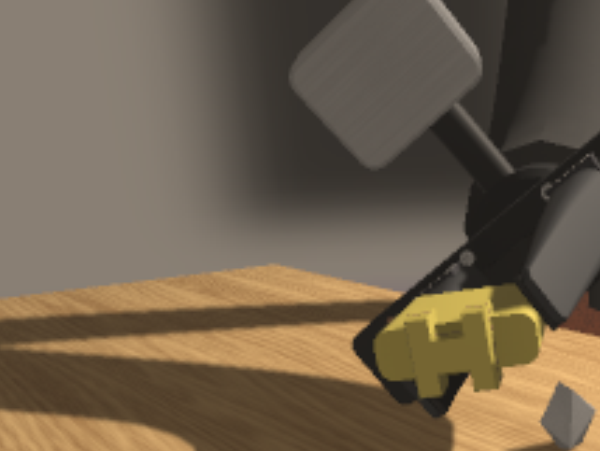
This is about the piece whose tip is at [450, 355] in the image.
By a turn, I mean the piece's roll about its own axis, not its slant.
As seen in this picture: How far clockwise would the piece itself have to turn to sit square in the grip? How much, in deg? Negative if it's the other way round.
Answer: -30
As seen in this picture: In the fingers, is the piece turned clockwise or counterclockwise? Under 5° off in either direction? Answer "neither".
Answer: clockwise
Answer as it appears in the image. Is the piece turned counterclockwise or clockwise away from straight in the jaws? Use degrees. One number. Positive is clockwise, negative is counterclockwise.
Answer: +30
